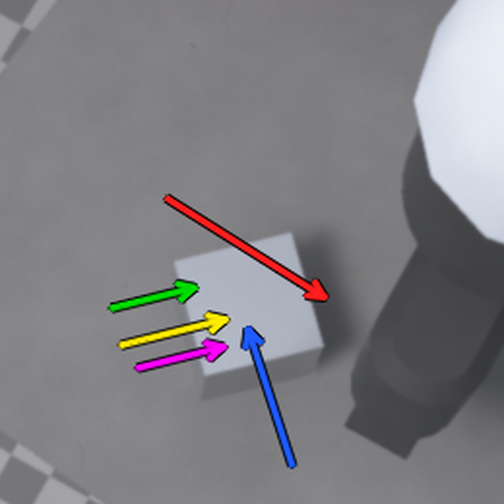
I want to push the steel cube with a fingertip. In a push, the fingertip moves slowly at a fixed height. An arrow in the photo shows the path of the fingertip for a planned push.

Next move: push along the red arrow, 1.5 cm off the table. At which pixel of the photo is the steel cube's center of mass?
(244, 319)

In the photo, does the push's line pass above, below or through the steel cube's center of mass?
Above it

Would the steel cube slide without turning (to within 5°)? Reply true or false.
false
